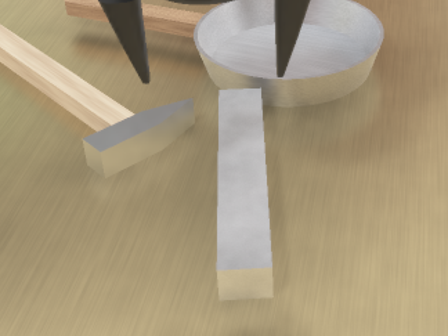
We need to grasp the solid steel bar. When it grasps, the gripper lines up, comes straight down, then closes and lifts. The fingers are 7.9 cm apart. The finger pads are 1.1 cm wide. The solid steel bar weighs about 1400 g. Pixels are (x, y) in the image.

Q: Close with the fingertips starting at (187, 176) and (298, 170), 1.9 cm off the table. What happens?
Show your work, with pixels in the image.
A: Way in: clear.
The fingers overlap it by 0.7 cm from their tips.
Width at the pads: 3.3 cm
Once gripped, the pads press on it head-on.
Weight: about 1400 g
Center of mass: (242, 180), 0.1 cm horizontally from the middle of where it's gripped
The pads can hold that.
Answer: It's held firmly, and lifts cleanly.
